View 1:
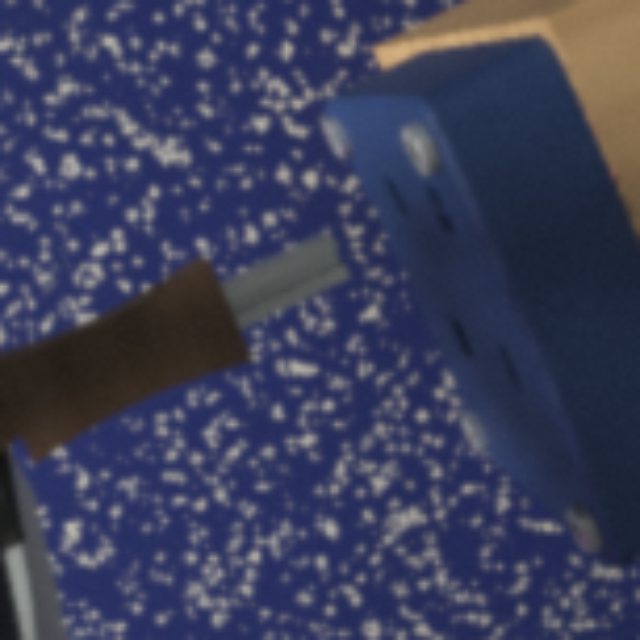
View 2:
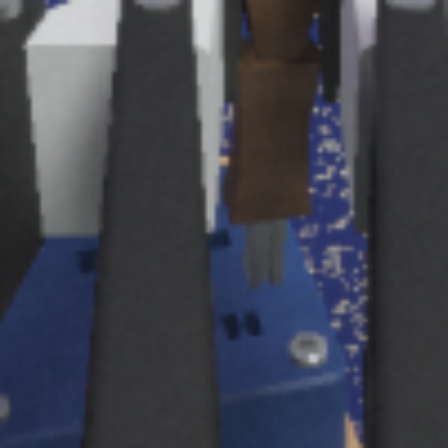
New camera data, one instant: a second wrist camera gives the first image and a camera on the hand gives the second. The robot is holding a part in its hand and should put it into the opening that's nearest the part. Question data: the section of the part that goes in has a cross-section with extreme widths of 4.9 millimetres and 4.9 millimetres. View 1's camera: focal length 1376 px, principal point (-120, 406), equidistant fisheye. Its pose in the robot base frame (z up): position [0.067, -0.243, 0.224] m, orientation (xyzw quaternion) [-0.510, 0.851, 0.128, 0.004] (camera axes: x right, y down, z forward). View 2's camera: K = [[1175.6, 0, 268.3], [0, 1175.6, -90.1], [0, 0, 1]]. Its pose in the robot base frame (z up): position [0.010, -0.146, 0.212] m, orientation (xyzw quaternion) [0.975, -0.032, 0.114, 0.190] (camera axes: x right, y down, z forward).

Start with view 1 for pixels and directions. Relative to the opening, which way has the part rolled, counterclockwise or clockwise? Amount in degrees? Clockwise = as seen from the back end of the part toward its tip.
Can't tell exactly from this view: somewhere between 22° clockwise and 22° counterclockwise. A closer look or another angle would help.
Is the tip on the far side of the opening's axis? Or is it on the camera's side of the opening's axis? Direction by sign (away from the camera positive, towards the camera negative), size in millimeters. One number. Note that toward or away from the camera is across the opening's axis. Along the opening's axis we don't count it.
-6.6
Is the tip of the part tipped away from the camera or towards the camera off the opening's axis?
away
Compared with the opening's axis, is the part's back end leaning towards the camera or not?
yes
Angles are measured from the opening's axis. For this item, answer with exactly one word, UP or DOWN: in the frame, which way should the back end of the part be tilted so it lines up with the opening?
DOWN
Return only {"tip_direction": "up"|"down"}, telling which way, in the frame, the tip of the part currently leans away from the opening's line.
{"tip_direction": "down"}
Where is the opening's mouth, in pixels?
(440, 209)
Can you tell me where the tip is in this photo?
(335, 254)
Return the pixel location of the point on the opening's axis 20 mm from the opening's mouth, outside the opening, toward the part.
(287, 288)
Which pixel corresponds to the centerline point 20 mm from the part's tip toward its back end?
(171, 333)
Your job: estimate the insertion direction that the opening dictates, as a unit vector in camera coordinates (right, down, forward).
[0.87, -0.45, -0.22]
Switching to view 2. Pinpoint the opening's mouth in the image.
(242, 324)
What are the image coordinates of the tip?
(262, 275)
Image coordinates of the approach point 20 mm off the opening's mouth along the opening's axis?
(238, 218)
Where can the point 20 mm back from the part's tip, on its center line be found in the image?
(268, 167)
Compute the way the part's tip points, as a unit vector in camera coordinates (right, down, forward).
[-0.04, 0.89, 0.45]
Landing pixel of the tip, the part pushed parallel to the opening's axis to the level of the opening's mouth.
(264, 350)
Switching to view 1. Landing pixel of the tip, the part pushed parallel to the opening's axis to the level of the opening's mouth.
(447, 197)
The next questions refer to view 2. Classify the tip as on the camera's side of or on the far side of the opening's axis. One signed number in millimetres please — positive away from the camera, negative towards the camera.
-5.8
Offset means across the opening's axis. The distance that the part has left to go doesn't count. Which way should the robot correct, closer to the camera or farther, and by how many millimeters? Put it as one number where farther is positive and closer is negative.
+5.8 mm
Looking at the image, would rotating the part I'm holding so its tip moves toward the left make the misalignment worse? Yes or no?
Yes
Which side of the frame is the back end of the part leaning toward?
Right
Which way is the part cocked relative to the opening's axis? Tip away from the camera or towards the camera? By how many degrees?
4° away
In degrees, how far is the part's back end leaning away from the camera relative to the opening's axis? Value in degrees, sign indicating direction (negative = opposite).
-4
